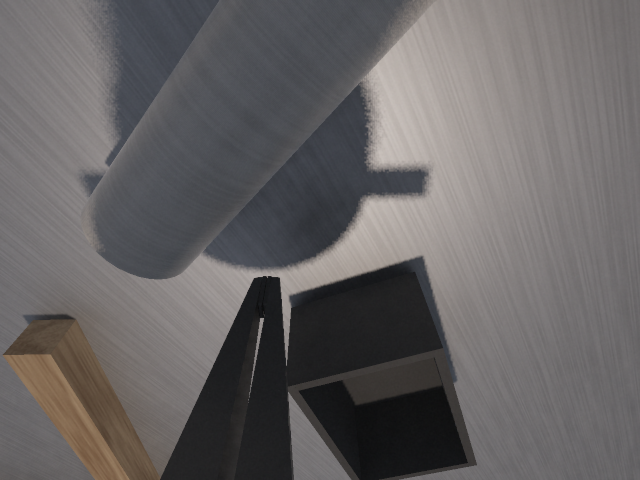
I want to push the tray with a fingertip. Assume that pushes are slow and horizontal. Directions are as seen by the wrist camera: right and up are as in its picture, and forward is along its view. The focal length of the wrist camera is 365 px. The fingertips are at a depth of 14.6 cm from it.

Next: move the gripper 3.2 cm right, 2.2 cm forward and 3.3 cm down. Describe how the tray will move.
It slides along with almost no turn.
